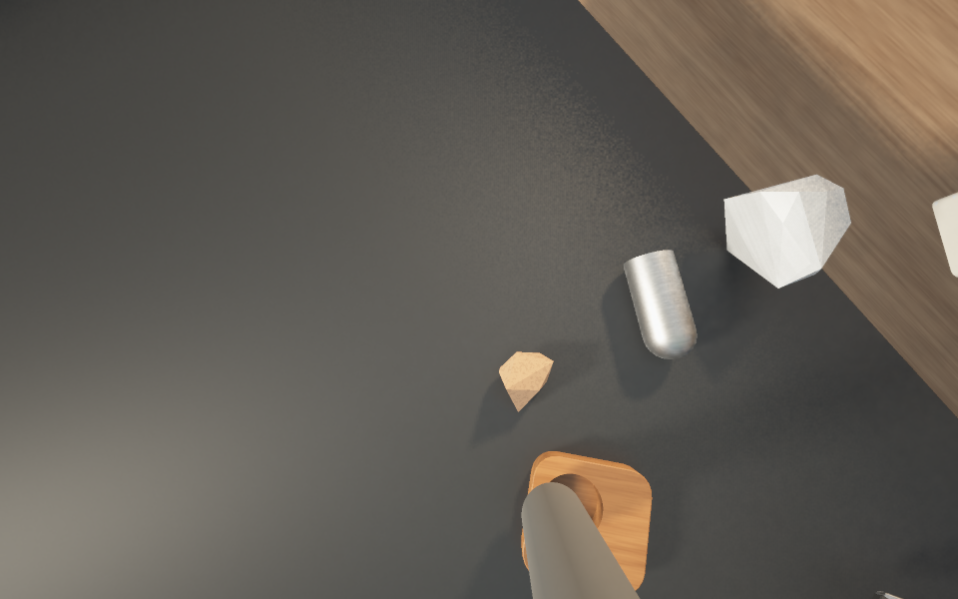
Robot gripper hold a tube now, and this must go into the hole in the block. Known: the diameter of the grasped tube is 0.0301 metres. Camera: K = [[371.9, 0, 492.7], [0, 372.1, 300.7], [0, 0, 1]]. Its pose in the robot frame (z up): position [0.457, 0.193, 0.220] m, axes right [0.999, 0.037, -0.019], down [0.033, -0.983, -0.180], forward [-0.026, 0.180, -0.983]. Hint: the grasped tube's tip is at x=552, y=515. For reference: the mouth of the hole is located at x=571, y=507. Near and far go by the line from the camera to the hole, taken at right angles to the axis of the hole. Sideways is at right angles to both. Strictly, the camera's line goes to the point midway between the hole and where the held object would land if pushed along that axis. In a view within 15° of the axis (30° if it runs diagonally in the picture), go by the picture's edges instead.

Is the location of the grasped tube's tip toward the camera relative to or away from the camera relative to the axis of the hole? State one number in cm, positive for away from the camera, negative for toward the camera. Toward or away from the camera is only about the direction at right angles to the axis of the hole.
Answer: -0.47

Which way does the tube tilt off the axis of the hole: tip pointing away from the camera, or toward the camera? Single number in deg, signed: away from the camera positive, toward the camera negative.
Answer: 0.0

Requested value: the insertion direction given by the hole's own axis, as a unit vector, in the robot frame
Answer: [0.00, 0.00, -1.00]

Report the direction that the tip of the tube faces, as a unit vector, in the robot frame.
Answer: [0.00, 0.00, -1.00]

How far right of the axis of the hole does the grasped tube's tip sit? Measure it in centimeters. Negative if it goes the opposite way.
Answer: -1.01

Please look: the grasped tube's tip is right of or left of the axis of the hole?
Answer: left

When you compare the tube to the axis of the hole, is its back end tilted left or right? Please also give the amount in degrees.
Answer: 0.0 degrees

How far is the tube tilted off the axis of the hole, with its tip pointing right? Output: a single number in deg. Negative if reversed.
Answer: 0.0

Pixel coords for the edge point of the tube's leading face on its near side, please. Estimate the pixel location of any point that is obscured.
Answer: x=539, y=485

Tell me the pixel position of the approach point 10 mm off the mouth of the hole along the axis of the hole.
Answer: x=575, y=514

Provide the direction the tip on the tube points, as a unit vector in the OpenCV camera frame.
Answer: [0.02, 0.18, 0.98]

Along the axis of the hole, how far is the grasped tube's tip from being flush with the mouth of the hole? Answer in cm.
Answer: 1.18 cm

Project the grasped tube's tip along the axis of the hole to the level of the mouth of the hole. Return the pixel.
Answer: x=549, y=506

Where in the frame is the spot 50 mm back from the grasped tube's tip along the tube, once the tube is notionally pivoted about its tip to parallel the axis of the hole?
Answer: x=572, y=571
